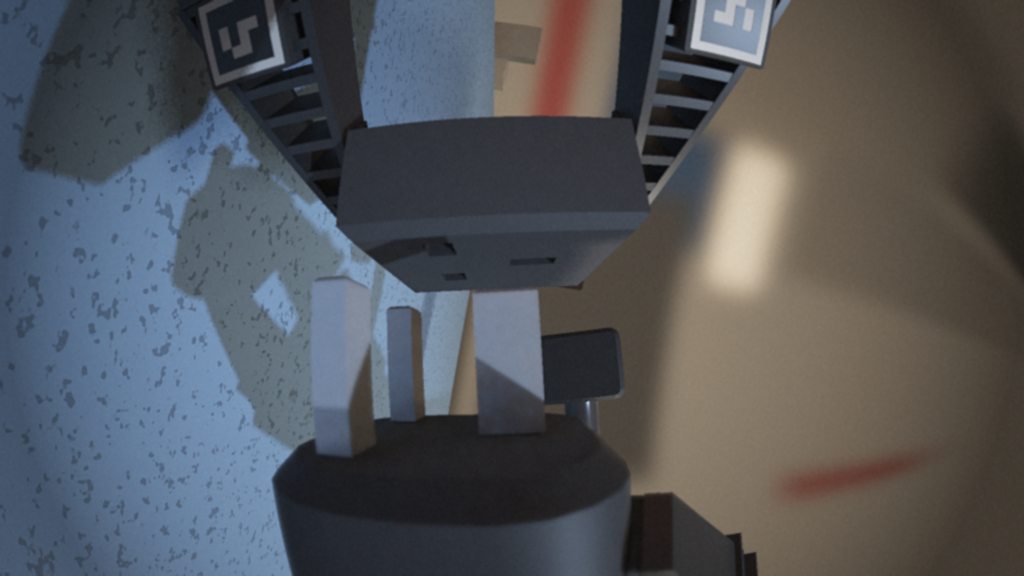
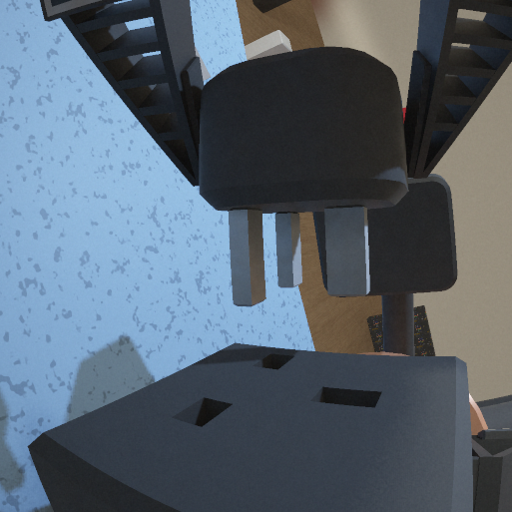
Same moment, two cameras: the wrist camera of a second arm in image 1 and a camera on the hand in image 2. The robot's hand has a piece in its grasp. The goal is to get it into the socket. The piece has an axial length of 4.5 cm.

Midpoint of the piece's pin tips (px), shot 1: [447, 293]
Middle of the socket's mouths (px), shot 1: [495, 263]
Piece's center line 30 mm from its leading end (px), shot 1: [460, 517]
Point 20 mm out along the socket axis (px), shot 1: [500, 363]
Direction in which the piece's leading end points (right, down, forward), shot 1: [-0.05, -0.98, 0.18]
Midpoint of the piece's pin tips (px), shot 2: [314, 294]
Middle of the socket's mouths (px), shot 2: [298, 391]
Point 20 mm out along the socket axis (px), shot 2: [290, 258]
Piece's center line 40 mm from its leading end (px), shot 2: [307, 108]
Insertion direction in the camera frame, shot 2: [0.04, 1.00, -0.01]
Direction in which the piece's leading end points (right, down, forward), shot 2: [0.04, 1.00, -0.01]
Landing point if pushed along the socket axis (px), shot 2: [316, 341]
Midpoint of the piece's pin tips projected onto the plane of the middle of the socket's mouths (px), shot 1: [447, 220]
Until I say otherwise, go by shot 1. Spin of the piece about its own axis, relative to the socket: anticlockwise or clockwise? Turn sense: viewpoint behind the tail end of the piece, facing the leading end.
Anticlockwise
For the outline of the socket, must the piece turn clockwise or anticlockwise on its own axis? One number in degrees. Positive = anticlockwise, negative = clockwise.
-4
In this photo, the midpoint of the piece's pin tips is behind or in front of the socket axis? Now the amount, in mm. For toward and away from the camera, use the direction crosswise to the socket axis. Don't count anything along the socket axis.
In front, 24.6 mm
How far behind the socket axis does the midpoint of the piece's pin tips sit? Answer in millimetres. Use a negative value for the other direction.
-24.6
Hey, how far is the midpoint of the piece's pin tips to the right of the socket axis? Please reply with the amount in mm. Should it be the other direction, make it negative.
-7.7
